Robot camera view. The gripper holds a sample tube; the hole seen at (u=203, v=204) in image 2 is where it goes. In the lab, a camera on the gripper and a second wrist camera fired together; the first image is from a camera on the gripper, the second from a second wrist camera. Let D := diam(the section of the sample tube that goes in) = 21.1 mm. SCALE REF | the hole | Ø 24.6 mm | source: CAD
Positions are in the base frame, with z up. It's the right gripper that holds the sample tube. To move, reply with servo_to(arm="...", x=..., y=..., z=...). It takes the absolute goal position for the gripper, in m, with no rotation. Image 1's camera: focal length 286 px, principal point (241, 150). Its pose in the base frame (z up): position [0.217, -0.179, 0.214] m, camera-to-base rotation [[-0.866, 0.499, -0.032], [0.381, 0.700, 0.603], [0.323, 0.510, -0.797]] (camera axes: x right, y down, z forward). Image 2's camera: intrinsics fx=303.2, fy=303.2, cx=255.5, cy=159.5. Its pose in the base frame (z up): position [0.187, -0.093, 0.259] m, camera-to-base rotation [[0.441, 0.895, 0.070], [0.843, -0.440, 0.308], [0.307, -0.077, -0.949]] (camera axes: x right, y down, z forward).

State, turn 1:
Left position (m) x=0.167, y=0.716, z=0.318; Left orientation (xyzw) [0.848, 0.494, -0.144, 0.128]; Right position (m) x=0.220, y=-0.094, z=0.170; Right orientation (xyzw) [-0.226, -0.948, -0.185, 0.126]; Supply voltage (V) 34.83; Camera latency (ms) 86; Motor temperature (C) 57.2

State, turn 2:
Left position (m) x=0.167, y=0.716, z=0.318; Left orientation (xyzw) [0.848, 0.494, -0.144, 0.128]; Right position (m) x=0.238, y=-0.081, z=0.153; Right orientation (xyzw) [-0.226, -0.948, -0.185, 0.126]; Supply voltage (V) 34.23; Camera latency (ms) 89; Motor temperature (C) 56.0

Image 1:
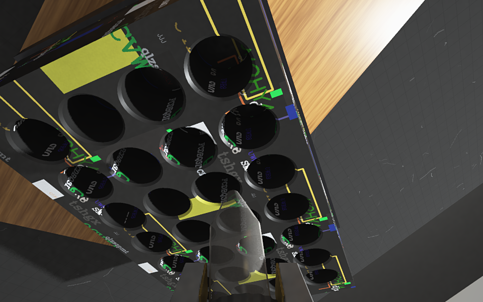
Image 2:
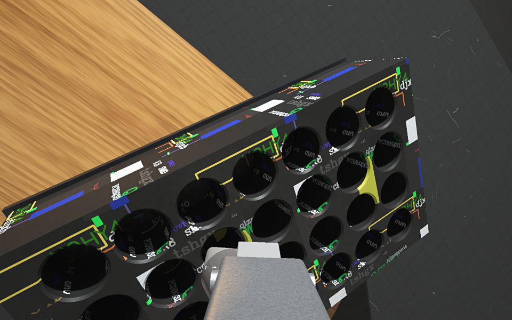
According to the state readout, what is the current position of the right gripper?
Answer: x=0.238, y=-0.081, z=0.153

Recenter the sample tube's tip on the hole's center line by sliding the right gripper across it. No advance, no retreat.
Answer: servo_to(arm="right", x=0.221, y=-0.074, z=0.159)

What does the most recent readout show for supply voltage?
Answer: 34.23 V

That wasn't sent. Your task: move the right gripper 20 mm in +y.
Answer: servo_to(arm="right", x=0.238, y=-0.061, z=0.153)
